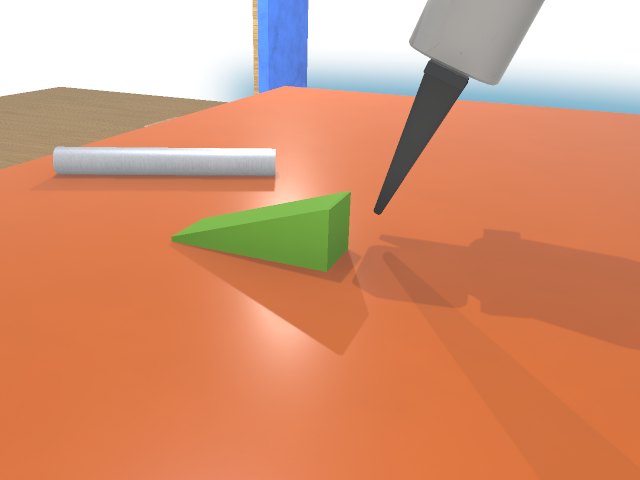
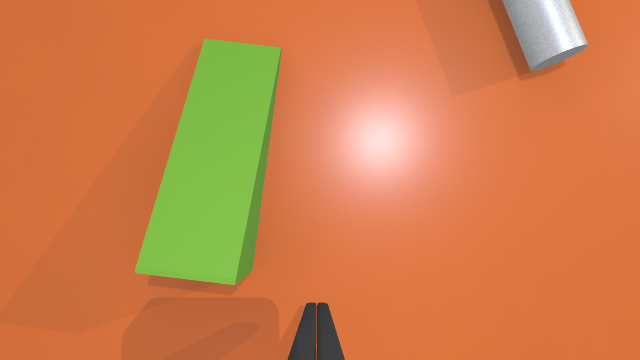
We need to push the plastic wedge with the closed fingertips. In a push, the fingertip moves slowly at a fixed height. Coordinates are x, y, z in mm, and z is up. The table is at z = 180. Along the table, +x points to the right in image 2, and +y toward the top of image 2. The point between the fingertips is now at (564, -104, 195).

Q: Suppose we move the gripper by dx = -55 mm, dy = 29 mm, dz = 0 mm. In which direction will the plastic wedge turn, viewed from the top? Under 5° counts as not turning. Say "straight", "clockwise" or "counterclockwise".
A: clockwise

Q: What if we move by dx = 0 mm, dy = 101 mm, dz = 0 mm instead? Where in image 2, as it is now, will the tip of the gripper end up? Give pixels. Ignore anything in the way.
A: (318, 57)

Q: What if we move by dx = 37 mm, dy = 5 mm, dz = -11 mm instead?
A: (405, 289)

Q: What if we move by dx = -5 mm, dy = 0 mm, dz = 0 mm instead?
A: (303, 306)

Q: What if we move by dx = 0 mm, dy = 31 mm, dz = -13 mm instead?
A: (317, 225)
